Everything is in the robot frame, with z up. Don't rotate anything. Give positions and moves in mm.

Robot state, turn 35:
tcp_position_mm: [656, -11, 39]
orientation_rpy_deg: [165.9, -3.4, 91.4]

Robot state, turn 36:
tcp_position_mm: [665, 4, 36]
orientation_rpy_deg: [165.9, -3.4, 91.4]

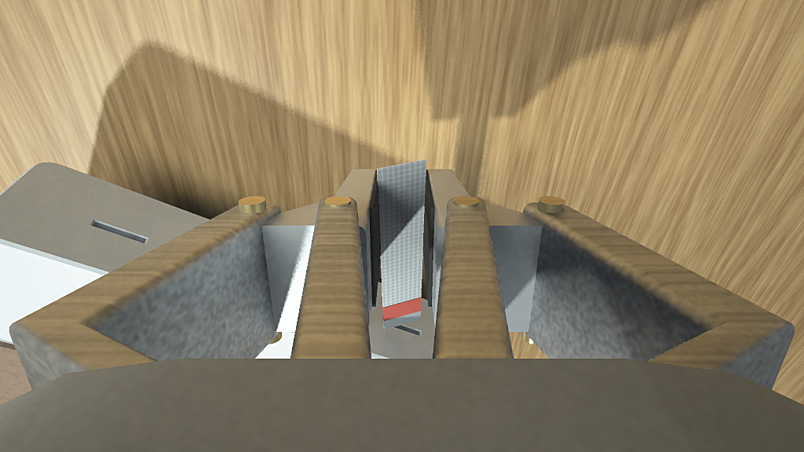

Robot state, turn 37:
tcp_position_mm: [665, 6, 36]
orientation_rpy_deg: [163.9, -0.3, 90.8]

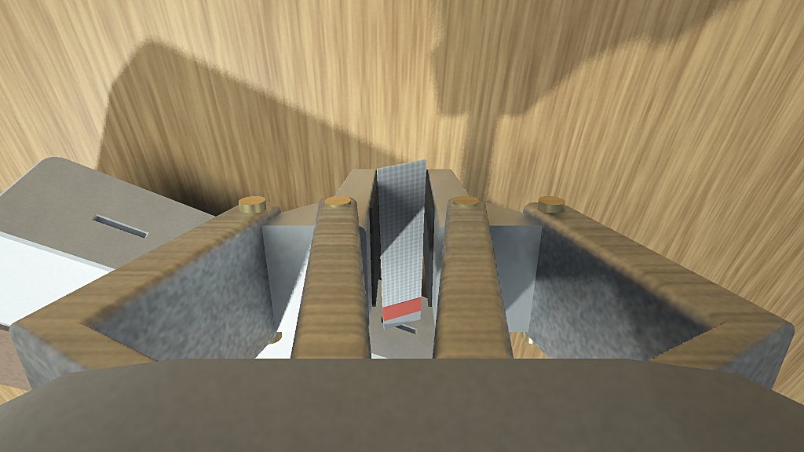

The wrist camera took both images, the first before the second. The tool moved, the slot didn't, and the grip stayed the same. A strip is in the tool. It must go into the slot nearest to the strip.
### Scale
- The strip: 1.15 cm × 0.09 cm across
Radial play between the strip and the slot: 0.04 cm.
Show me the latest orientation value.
[163.9, -0.3, 90.8]
